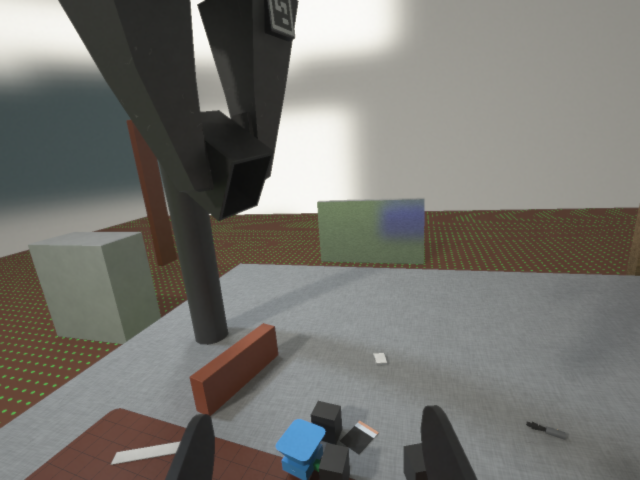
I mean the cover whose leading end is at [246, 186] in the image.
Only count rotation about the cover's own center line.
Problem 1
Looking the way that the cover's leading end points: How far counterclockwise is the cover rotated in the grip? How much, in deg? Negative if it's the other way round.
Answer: -7

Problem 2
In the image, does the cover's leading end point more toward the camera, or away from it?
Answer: toward

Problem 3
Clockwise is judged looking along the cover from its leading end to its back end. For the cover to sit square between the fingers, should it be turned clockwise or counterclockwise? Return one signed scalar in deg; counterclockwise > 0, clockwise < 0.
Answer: -7
